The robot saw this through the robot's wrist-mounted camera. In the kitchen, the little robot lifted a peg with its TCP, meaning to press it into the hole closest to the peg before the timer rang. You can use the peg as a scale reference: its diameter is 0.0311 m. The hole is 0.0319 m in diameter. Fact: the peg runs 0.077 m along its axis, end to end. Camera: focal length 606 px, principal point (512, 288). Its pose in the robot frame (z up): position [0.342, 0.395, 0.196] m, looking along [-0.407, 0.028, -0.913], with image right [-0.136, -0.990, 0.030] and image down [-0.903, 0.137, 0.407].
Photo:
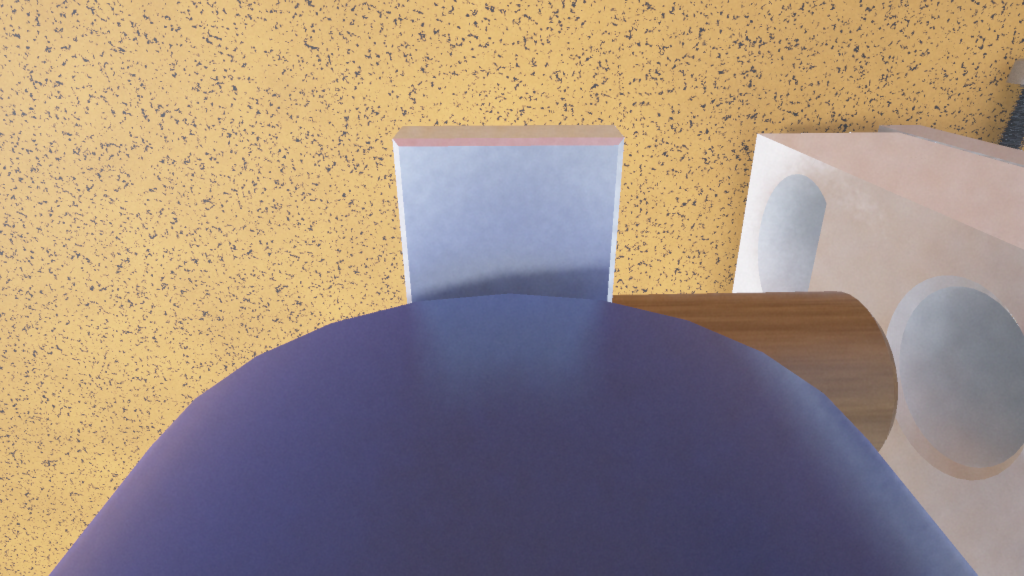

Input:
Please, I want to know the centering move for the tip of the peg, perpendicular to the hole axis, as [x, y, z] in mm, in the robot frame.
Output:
[0.6, -0.1, 1.1]

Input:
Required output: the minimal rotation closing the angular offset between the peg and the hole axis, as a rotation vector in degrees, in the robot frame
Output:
[0, 0, 0]

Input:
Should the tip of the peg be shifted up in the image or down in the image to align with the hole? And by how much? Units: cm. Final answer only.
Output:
0.01 cm down

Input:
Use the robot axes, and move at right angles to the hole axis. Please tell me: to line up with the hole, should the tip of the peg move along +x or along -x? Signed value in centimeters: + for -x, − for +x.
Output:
-0.06

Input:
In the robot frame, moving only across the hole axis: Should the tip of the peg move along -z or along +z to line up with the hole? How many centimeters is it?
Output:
0.11 cm +z

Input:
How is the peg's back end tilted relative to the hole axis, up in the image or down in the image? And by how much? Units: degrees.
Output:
0°

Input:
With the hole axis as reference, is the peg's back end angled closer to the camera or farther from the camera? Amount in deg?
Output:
0°

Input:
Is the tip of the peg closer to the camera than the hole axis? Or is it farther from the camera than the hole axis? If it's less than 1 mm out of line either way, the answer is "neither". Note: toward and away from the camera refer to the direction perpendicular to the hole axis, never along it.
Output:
farther

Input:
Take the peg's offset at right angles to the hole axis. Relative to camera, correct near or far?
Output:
Near

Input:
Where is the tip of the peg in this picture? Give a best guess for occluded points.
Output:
(848, 376)

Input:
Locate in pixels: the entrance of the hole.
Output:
(947, 375)

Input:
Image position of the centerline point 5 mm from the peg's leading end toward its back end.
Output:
(821, 377)

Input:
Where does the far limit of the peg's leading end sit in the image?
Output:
(810, 377)

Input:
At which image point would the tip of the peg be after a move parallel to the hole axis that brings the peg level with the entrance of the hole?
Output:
(942, 374)

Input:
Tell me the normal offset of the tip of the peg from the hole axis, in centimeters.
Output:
0.12
